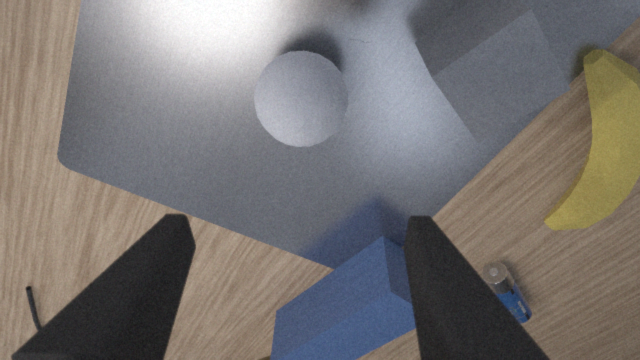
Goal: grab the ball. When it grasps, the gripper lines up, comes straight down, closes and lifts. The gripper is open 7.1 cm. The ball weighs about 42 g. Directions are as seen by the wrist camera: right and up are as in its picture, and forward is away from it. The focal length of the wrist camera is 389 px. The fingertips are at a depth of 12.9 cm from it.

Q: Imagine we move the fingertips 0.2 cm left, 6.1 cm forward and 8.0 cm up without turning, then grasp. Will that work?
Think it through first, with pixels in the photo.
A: Open fingertips: (229, 51) and (374, 51)
Their height above the table: 3.2 cm
Way in: clear.
The fingers overlap it by 0.8 cm from their tips.
They only catch its edge, so the first finger pushes it aside.
Answer: No.

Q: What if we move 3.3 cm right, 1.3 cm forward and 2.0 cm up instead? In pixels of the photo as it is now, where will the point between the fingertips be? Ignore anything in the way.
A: (391, 170)

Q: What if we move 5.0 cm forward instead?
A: (304, 217)

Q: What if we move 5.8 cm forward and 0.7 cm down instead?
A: (304, 230)

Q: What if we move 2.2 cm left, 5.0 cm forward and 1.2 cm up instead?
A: (255, 190)

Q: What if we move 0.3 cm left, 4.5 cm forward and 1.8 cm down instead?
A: (297, 258)

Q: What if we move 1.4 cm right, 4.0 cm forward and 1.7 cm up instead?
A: (334, 179)

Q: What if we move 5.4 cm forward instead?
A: (304, 216)
